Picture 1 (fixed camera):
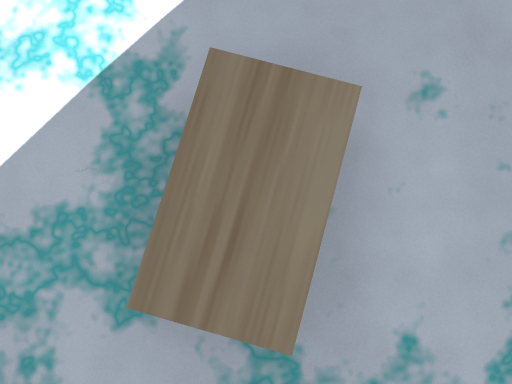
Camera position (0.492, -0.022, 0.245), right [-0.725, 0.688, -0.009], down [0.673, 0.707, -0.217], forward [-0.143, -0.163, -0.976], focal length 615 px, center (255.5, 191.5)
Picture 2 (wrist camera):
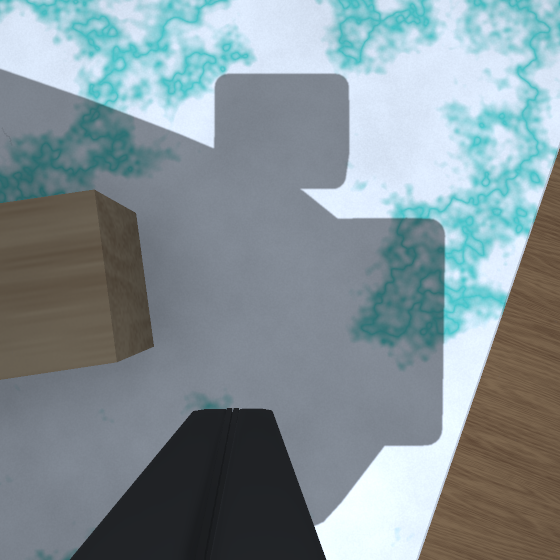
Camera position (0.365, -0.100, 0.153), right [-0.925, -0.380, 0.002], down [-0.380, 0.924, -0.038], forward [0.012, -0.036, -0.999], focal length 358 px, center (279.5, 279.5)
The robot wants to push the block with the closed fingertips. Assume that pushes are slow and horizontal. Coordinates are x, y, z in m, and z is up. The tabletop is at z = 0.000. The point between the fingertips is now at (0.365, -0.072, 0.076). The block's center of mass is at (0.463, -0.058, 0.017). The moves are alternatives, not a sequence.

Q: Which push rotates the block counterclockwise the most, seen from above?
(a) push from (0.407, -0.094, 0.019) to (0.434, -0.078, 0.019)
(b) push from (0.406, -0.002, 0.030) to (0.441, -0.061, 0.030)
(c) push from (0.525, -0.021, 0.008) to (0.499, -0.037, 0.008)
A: (b)
